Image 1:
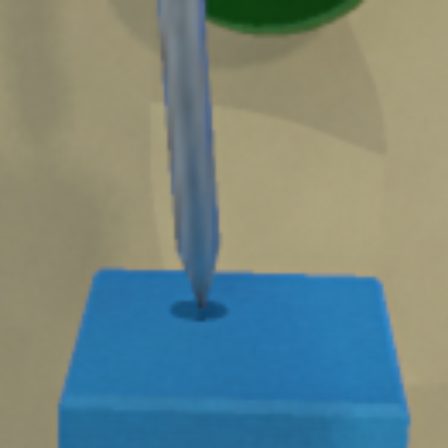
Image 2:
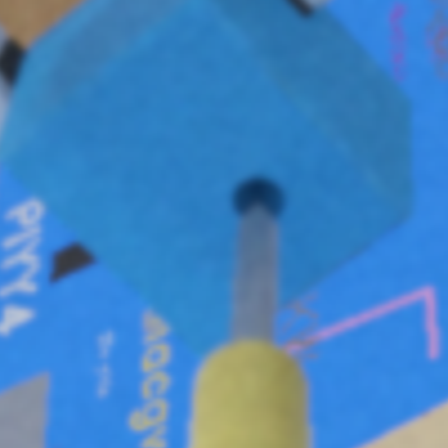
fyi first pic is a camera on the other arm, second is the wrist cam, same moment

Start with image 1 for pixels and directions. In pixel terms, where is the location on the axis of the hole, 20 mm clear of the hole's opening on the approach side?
(203, 80)
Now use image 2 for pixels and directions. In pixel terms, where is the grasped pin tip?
(258, 205)
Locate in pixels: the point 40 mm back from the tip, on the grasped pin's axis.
(250, 419)
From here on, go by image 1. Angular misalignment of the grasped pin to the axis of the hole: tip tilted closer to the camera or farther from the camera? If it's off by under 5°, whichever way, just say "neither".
neither
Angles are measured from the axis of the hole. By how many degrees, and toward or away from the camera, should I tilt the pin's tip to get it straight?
2 degrees, toward the camera.
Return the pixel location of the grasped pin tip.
(202, 307)
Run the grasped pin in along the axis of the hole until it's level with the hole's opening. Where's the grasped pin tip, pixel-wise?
(202, 308)
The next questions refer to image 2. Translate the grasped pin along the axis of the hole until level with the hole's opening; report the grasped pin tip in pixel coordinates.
(258, 204)
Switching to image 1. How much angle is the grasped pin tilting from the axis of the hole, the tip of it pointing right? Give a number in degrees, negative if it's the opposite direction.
5
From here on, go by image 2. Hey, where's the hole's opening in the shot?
(258, 200)
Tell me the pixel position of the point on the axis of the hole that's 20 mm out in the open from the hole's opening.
(246, 314)
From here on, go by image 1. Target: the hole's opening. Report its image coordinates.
(198, 310)
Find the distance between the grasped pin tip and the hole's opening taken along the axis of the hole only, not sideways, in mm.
0 mm
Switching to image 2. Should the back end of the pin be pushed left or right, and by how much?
Left, 2°
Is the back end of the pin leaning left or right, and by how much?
Right, 2°
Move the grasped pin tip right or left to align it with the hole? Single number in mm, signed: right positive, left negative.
0
